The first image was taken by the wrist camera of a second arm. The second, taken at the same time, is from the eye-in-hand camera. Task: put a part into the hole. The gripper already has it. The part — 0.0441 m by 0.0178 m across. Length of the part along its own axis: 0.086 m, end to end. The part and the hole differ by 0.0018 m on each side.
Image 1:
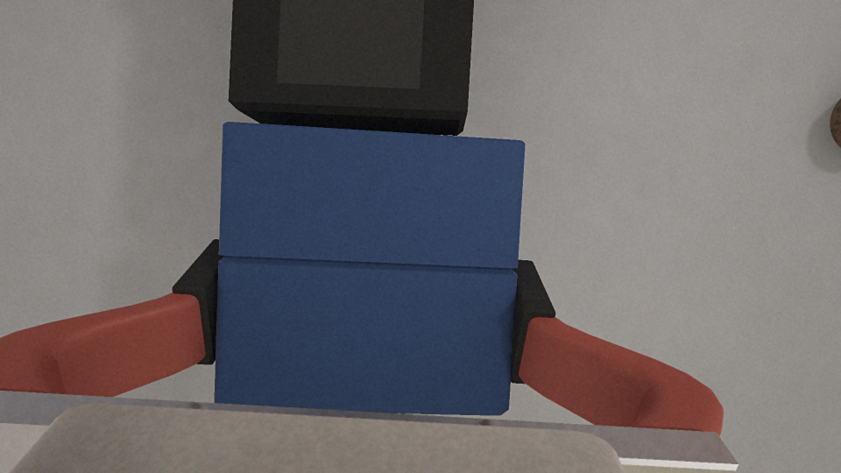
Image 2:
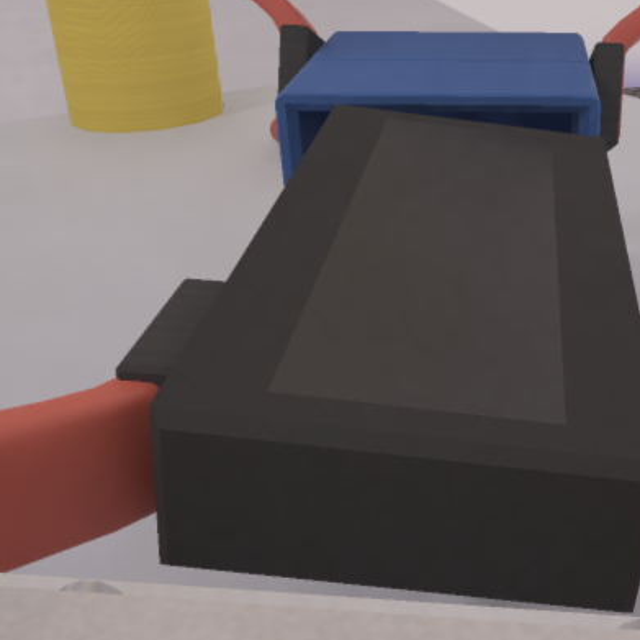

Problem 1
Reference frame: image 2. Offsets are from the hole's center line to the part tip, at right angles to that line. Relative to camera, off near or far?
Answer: Near

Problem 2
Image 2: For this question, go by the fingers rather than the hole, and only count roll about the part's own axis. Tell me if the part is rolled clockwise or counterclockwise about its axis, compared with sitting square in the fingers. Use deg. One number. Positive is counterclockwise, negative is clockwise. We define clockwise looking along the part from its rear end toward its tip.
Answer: -2

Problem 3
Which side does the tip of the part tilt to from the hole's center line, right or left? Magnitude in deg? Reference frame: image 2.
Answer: 0 degrees

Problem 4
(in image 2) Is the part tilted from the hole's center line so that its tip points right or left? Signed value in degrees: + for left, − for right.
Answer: 0

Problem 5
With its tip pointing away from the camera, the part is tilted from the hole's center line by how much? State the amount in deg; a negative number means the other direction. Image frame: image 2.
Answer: -1

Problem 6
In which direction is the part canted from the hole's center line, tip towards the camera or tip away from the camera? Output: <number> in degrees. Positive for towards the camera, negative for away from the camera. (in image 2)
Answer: +1

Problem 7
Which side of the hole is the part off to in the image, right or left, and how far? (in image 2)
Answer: Right, 4.2 mm

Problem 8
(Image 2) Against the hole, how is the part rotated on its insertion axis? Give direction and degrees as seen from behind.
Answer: Clockwise 7°

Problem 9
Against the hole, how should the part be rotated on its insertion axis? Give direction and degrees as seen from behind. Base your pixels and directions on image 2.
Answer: Anticlockwise 7°
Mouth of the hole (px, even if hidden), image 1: [377, 142]
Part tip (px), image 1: [354, 123]
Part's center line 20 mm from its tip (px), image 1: [359, 22]
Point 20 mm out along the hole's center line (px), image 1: [382, 43]
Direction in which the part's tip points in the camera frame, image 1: [-0.06, 1.00, 0.03]
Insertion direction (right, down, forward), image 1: [-0.05, 1.00, 0.05]
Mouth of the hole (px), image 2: [439, 175]
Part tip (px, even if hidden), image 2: [465, 169]
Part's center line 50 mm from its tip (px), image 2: [440, 317]
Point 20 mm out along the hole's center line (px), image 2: [428, 219]
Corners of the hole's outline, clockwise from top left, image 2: [295, 113], [579, 115], [575, 233], [307, 231]
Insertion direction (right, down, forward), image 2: [0.01, -0.44, 0.90]
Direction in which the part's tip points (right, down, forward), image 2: [0.02, -0.46, 0.89]
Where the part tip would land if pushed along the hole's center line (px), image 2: [466, 163]
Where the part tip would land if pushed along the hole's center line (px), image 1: [353, 139]

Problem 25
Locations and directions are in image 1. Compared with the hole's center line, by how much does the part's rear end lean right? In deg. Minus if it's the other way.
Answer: 0

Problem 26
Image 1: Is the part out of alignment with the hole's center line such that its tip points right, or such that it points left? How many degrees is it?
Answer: 0 degrees

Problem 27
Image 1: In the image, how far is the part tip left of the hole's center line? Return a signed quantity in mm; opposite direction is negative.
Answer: +4.9
